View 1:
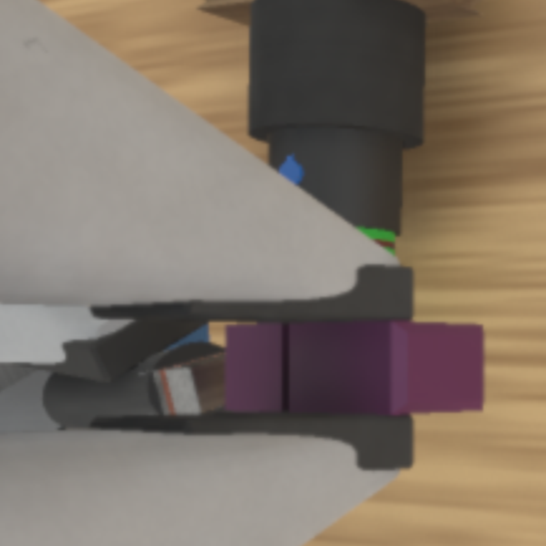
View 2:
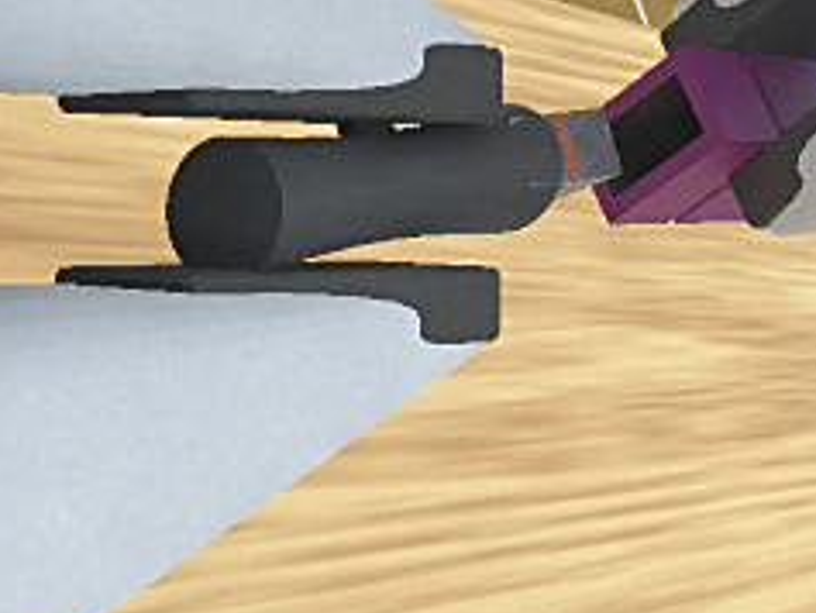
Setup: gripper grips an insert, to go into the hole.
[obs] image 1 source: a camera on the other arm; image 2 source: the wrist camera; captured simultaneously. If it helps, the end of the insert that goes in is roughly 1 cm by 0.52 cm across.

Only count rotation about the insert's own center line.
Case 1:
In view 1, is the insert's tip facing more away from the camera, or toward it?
Toward
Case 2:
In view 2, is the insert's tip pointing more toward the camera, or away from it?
Away
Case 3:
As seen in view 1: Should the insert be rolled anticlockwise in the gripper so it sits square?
Yes
